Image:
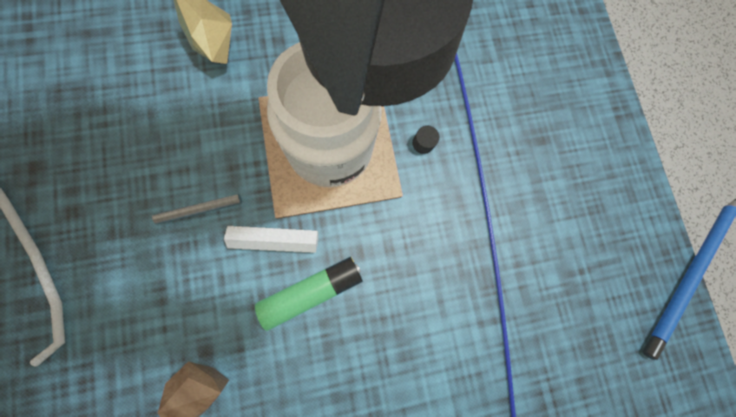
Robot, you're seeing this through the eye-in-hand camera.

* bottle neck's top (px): (322,85)
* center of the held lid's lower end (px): (379,40)
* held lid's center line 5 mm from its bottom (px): (379,28)
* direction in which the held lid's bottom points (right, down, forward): [0.02, 0.27, 0.96]
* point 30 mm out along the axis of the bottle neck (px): (315,36)
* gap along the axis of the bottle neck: 0.032 m
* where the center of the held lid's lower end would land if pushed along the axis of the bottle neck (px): (371,90)
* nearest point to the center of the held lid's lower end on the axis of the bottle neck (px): (315,33)
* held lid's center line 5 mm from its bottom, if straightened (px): (381,29)
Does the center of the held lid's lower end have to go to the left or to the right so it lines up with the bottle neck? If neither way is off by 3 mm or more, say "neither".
left
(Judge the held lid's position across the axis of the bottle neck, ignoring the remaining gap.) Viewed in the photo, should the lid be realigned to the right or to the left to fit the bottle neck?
Left
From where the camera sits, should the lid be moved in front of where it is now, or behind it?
behind
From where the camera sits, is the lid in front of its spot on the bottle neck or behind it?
in front
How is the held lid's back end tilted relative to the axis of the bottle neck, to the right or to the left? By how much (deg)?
6° left
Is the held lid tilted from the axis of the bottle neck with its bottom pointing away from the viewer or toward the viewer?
toward
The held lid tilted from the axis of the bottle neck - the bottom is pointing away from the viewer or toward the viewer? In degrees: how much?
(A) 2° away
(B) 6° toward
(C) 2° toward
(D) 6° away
B
